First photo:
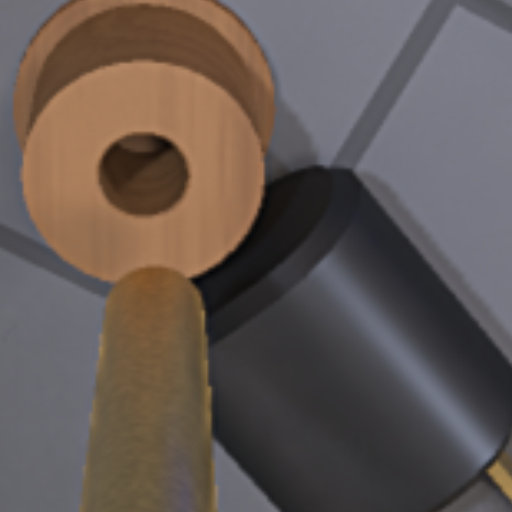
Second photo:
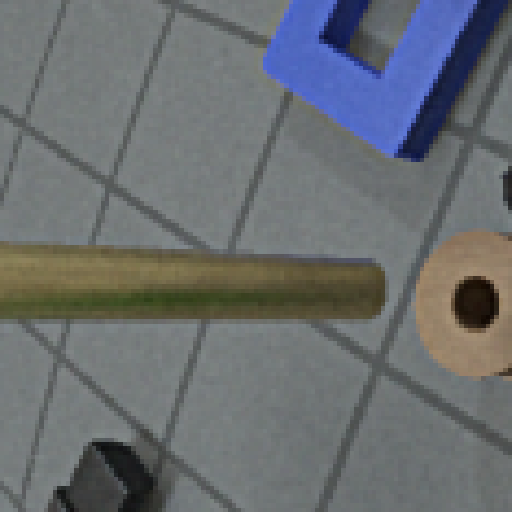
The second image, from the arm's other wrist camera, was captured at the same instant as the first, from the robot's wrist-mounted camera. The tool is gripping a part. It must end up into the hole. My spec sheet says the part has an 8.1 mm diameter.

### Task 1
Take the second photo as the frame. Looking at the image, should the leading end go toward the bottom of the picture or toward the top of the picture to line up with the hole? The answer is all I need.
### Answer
down
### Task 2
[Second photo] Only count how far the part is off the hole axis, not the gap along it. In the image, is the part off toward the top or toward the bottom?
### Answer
Top
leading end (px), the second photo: (366,289)
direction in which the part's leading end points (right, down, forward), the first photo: [-0.01, -0.17, 0.99]
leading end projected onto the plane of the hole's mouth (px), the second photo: (479,296)
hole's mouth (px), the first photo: (143,176)
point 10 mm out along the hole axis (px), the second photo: (438,301)
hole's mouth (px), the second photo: (475,303)
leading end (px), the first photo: (154,314)
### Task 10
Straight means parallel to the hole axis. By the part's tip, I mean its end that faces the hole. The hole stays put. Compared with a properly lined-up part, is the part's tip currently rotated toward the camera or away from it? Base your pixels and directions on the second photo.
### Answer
The tip is rotated 10.9° toward the camera.
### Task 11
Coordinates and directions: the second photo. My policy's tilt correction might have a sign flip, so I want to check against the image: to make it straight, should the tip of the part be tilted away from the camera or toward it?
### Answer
The tip should be tilted away from the camera.
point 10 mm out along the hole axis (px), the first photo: (142,217)
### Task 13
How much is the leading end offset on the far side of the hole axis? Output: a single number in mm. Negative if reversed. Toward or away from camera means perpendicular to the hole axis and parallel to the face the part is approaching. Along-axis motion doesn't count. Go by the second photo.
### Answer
-0.7
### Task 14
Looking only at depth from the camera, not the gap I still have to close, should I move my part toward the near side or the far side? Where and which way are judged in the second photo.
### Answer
Toward the far side.
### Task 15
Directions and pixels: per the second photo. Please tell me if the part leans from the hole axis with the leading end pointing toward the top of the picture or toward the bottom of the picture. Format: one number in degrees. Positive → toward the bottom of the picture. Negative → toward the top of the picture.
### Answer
-1.4
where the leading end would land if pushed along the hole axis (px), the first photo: (154,184)
